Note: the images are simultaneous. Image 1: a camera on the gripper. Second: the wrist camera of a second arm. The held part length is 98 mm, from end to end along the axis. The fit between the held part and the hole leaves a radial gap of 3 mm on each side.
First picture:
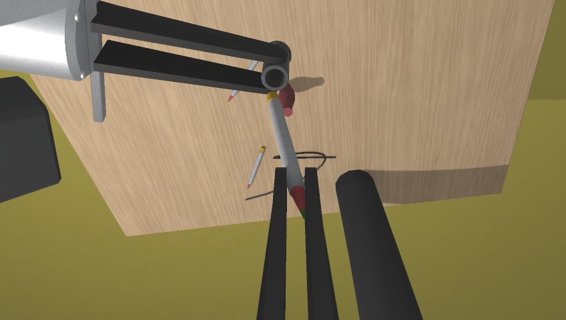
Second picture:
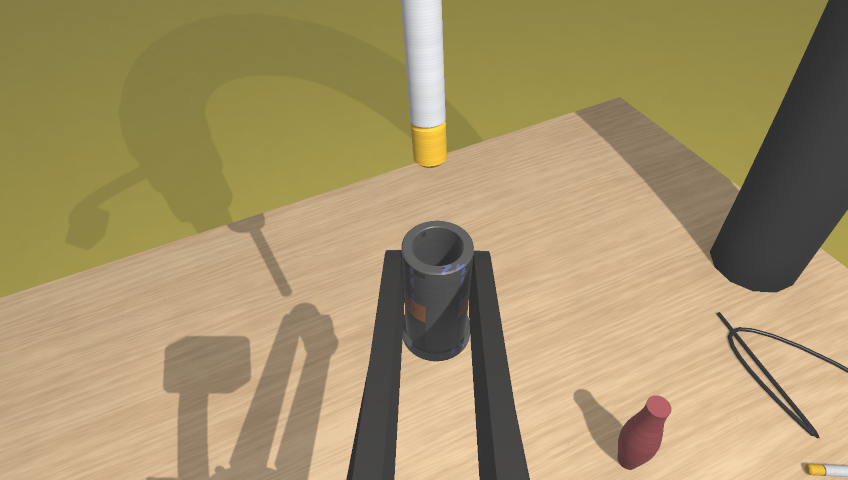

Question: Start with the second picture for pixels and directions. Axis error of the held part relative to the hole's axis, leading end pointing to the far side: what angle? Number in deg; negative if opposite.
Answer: -9

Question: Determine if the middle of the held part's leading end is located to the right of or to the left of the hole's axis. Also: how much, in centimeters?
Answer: 0.19 cm left

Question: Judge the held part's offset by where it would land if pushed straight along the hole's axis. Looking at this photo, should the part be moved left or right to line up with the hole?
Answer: It should be moved right.

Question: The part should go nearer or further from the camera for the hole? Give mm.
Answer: Further, 1.1 mm.

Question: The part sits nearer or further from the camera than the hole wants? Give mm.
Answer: Nearer, 1.1 mm.

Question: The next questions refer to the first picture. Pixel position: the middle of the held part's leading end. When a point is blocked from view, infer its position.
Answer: (272, 96)

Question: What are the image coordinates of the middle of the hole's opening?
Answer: (275, 78)

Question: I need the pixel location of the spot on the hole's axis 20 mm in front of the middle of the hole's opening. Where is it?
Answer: (273, 92)

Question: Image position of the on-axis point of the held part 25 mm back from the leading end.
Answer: (278, 117)

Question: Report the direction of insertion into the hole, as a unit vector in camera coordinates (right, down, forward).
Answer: [0.02, -0.62, 0.78]

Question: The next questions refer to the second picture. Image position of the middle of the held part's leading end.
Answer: (430, 161)

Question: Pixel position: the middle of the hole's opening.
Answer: (437, 245)

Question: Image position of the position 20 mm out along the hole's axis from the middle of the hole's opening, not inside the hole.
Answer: (438, 187)

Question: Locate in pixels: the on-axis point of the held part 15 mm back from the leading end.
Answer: (426, 94)

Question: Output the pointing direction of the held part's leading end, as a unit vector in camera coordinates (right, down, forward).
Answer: [0.06, 0.78, 0.63]

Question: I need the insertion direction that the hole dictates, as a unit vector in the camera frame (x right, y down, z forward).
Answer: [0.01, 0.67, 0.74]

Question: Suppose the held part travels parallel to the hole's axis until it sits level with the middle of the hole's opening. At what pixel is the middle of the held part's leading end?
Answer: (430, 248)

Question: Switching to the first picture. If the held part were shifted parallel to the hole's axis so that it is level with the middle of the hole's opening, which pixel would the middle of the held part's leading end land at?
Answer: (274, 75)
